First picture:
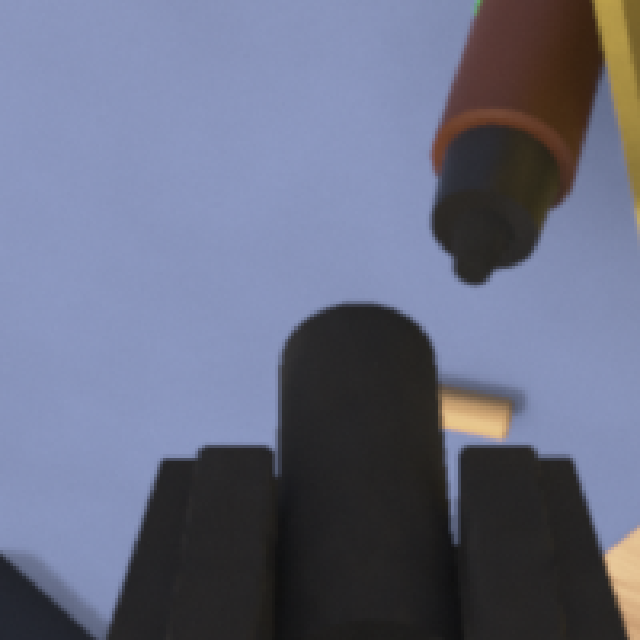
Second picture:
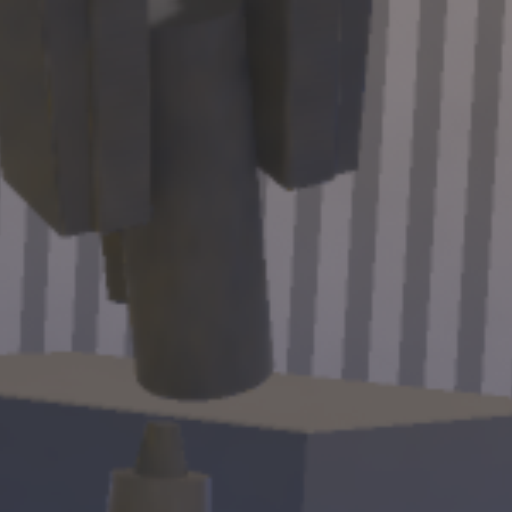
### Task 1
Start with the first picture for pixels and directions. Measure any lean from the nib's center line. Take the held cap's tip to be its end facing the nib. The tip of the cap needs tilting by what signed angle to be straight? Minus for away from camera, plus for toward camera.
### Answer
+16.9°
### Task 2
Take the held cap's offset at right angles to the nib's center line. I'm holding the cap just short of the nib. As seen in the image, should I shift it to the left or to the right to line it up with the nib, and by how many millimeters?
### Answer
To the right, 7.7 mm
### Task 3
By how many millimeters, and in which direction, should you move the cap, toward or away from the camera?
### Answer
12.7 mm toward the camera
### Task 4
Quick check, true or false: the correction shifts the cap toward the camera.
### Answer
True
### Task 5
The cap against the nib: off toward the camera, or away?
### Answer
away
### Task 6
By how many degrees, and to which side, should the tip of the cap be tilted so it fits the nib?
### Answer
12.5° to the right
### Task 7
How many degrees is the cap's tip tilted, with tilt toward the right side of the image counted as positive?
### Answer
-12.5°
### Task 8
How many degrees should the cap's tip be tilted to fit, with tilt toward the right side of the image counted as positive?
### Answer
12.5°
